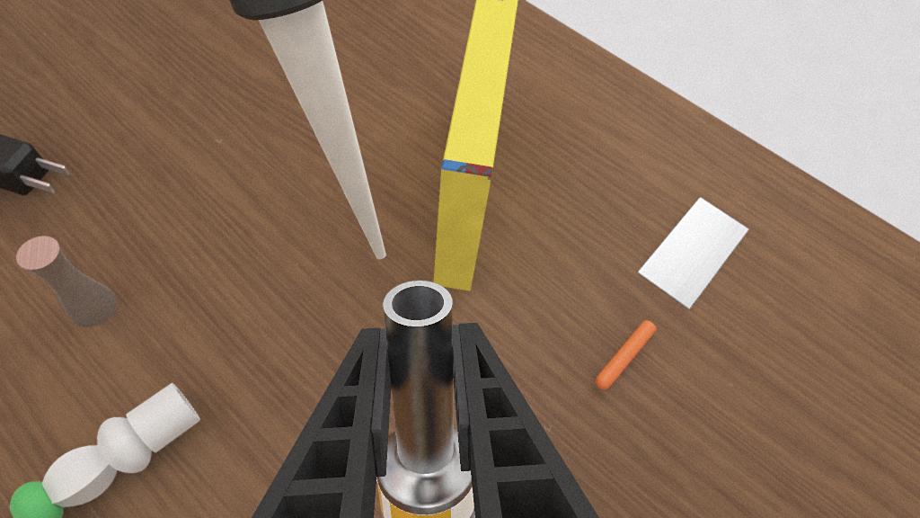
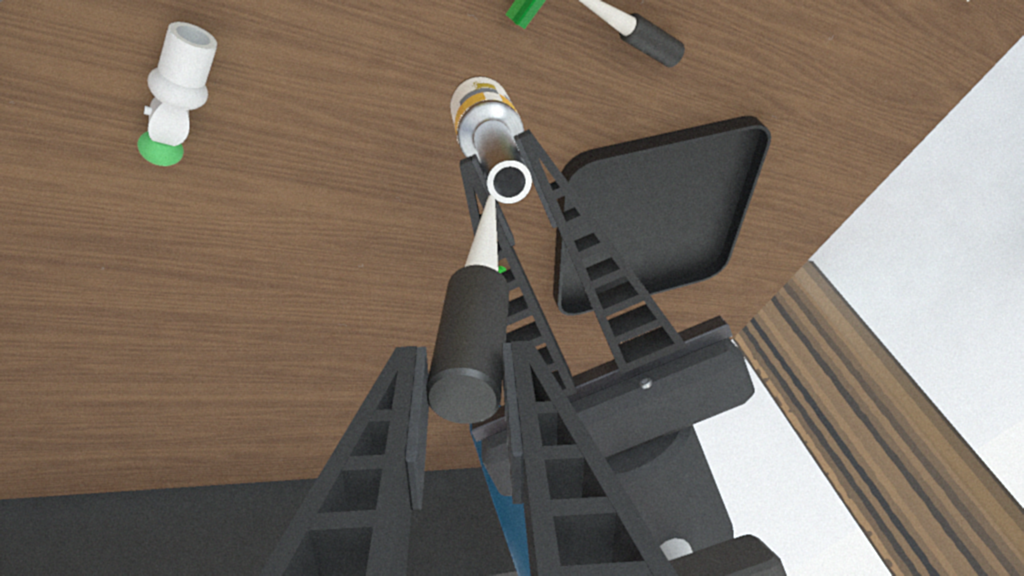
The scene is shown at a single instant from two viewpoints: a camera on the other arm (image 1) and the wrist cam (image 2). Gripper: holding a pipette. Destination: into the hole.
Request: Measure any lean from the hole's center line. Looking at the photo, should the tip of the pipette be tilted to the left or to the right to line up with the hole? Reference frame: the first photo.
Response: To the left.
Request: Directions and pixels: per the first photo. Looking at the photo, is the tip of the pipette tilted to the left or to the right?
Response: To the right.
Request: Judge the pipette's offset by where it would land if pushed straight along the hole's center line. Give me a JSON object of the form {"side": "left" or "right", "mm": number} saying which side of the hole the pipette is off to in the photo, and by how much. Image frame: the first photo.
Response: {"side": "left", "mm": 7}
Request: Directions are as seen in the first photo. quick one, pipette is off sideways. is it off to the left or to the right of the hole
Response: to the left
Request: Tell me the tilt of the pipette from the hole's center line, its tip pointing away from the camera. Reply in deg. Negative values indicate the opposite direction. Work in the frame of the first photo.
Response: 1
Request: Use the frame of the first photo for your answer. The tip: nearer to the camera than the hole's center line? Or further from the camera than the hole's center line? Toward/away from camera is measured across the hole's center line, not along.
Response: further
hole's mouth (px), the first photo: [417, 302]
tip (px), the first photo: [381, 256]
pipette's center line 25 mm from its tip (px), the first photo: [343, 152]
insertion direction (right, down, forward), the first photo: [0.00, 0.80, 0.60]
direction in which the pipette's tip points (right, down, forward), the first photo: [0.20, 0.76, 0.62]
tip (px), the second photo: [491, 197]
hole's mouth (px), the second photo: [509, 182]
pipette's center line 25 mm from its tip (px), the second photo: [486, 236]
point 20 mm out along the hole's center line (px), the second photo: [517, 203]
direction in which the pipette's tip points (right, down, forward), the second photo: [0.04, -0.57, 0.82]
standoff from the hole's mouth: 12 mm
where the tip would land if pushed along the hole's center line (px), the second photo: [487, 185]
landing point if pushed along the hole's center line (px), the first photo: [385, 297]
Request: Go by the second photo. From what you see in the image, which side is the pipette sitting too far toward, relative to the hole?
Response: The left
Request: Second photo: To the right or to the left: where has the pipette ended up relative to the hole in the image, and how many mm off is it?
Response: To the left, 7 mm
